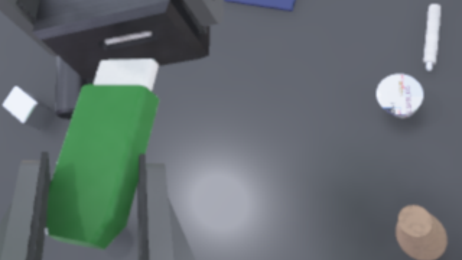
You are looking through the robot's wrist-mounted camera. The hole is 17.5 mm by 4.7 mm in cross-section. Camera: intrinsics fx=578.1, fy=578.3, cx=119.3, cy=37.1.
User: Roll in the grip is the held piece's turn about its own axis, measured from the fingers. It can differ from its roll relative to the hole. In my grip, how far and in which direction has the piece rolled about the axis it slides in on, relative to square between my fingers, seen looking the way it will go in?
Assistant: 33° counterclockwise
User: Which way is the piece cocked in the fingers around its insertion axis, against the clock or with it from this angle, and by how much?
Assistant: Against the clock, 33°
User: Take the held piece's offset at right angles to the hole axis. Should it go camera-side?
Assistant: No.
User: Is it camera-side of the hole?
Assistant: Yes.
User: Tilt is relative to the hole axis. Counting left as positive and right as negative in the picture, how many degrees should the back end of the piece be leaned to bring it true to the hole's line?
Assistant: -9°
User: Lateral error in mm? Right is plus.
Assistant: 1.2 mm
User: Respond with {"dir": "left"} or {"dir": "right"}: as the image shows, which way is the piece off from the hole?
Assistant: {"dir": "right"}
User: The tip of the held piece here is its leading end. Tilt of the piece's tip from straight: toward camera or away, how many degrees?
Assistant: Toward, 6°
